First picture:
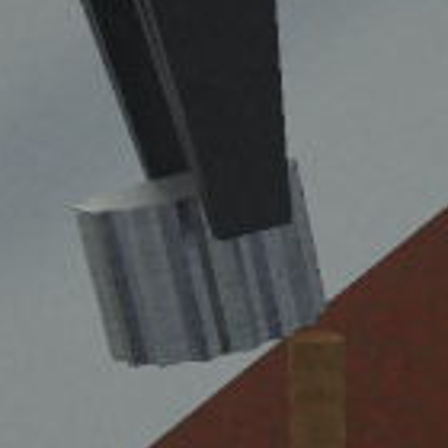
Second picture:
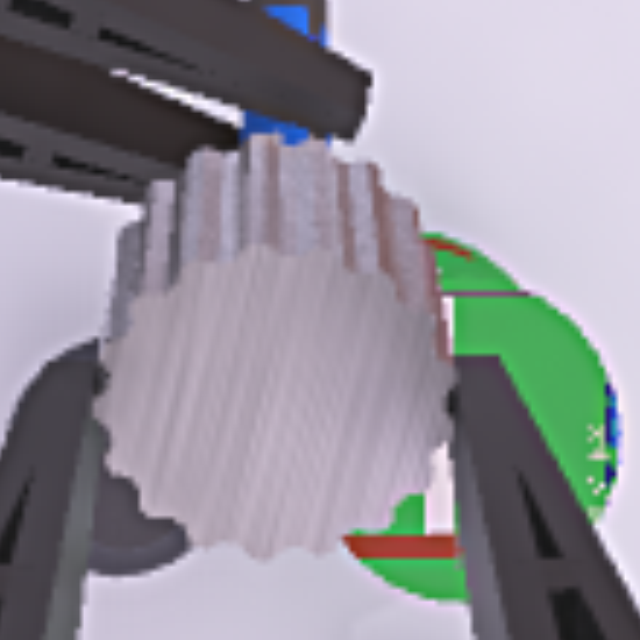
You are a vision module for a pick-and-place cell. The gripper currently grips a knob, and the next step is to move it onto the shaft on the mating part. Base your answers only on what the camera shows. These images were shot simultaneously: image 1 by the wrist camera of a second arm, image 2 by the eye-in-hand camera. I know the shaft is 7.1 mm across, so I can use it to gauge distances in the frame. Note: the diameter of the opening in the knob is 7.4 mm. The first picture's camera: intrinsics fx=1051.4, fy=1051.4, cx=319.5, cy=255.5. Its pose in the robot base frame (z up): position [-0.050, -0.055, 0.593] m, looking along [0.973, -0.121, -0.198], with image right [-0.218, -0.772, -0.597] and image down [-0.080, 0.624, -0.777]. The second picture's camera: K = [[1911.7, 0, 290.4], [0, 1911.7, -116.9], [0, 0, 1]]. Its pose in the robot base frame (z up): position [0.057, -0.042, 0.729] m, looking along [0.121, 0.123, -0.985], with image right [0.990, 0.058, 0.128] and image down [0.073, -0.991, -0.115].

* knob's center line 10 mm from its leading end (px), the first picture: (201, 249)
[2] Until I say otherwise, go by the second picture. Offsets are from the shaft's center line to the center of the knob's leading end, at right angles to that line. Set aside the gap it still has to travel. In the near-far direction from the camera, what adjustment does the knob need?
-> Move it farther from the camera.
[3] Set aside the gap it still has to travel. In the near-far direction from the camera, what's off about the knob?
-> It's too near the camera.
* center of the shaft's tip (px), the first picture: (315, 337)
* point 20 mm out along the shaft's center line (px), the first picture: (313, 181)
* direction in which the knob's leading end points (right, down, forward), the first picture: [0.20, 0.96, 0.20]
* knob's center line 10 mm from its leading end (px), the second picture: (275, 347)
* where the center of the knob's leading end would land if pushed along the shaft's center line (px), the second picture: (274, 261)
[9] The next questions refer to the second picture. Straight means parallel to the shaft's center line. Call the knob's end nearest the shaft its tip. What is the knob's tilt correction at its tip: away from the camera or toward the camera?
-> The tip needs 11° toward the camera.
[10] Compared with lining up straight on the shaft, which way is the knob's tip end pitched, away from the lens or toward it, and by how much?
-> Away from the lens, 11°
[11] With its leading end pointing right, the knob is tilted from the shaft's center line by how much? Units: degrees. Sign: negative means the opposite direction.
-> -1
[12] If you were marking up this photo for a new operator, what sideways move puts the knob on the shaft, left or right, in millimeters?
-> Right, 0.8 mm
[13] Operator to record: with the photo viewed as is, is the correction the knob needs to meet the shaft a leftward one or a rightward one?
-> Rightward
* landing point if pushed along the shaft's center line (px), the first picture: (219, 348)
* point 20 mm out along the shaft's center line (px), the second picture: (279, 556)
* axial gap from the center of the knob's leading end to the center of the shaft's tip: 2.7 mm
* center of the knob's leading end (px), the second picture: (274, 282)
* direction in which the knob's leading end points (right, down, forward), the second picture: [-0.01, -0.31, 0.95]
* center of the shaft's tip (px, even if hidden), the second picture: (282, 375)
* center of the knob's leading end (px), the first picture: (219, 327)
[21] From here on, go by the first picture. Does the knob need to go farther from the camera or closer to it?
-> Farther from the camera, by 4.2 mm.
